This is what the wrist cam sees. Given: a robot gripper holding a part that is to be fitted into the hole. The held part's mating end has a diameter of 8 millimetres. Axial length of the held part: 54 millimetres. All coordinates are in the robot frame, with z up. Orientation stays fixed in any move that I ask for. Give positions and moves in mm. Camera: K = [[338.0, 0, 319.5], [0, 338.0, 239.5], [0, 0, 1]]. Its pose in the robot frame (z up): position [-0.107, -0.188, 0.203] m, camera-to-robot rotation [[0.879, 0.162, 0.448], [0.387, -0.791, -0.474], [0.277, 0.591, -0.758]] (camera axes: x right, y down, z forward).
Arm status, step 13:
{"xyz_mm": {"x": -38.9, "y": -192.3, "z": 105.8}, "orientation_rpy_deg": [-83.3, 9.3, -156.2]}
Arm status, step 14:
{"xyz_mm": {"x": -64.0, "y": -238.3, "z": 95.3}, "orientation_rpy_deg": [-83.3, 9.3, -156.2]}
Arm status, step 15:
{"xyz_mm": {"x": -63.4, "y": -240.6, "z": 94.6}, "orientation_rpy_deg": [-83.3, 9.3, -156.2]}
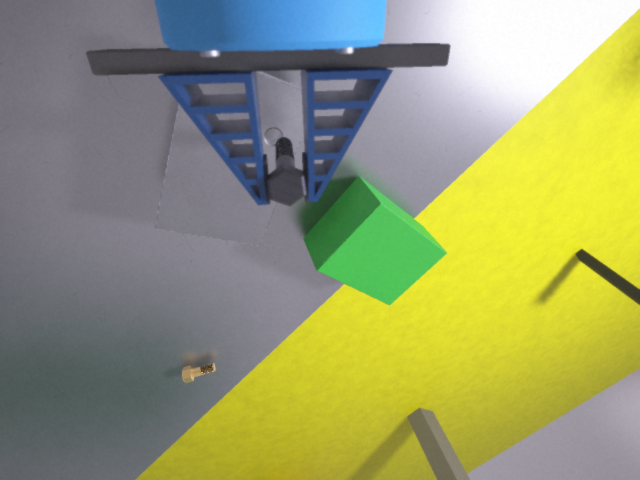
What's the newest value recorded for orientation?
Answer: [-83.3, 9.3, -156.2]

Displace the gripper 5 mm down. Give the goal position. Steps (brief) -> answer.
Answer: Now at {"x": -63.4, "y": -240.6, "z": 94.6}
Move by {"x": 0.0, "y": 0.0, "z": -5.0}
x: -63.4 + 0.0 = -63.4
y: -240.6 + 0.0 = -240.6
z: 94.6 - 5.0 = 89.6
Answer: {"x": -63.4, "y": -240.6, "z": 89.6}

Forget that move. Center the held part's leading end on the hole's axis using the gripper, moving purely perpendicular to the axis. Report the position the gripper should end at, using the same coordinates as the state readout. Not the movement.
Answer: {"x": -64.9, "y": -243.0, "z": 94.6}

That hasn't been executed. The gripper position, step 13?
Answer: {"x": -38.9, "y": -192.3, "z": 105.8}
